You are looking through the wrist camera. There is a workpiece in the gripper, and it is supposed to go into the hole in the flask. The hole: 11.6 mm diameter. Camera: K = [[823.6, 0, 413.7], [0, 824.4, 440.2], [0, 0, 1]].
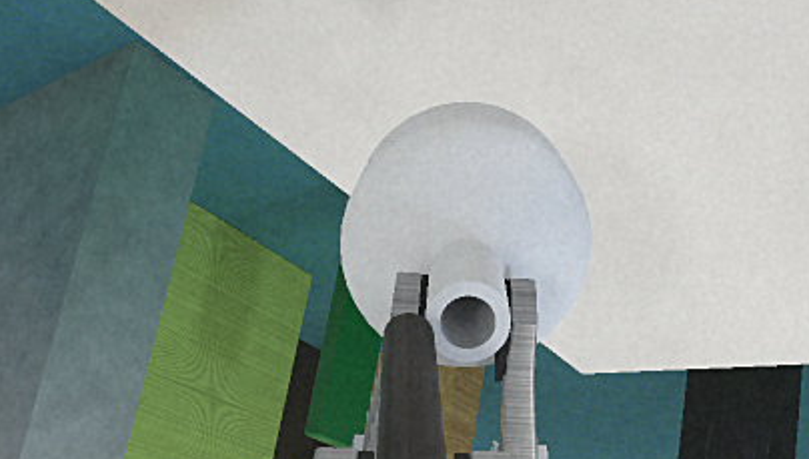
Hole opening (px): (467, 322)
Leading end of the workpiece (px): (408, 337)
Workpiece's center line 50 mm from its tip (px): (411, 457)
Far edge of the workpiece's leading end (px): (408, 361)
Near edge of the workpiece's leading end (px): (409, 312)
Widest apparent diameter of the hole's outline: 56 px
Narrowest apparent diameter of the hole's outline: 52 px
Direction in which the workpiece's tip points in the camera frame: [-0.01, -0.47, 0.88]
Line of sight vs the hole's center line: 21°
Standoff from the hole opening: 3.3 mm
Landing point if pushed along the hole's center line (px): (409, 331)
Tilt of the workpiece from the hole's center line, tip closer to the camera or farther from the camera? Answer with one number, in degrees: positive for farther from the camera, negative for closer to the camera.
1
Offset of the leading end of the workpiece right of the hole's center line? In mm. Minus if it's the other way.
-12.0
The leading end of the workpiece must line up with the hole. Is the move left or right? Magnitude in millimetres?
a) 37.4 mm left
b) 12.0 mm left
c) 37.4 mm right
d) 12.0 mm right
d
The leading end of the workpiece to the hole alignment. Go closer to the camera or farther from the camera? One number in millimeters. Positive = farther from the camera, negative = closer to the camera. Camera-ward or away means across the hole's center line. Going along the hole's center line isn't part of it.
-2.4
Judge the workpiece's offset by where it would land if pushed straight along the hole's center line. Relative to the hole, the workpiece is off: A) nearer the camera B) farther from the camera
B
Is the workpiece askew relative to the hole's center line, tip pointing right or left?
Left
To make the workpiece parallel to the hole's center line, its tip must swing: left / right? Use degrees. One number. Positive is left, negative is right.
-3
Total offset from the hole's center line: 12.2 mm
